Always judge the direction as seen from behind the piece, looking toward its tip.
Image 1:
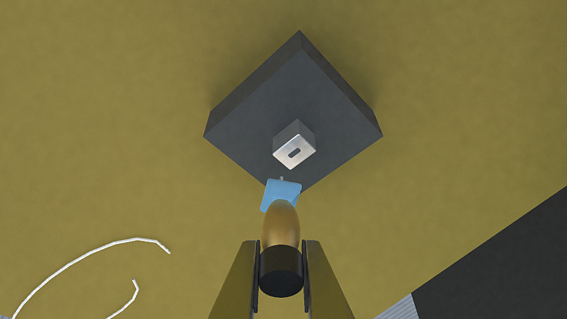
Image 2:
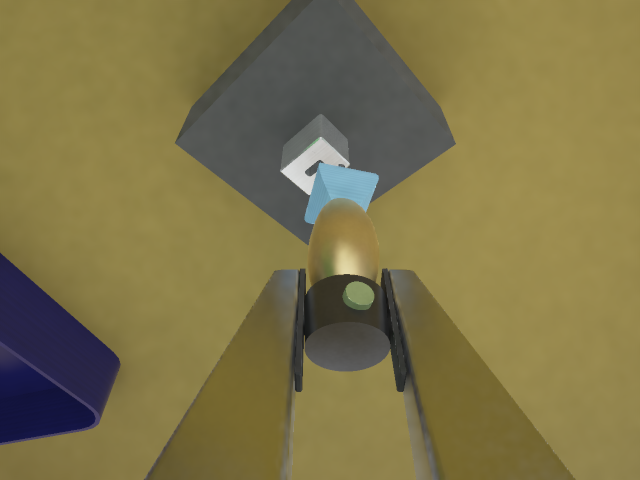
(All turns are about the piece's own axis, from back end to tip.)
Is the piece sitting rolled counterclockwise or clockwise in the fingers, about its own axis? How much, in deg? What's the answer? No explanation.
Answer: Clockwise, 13 degrees
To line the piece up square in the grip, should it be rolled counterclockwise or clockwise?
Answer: Counterclockwise
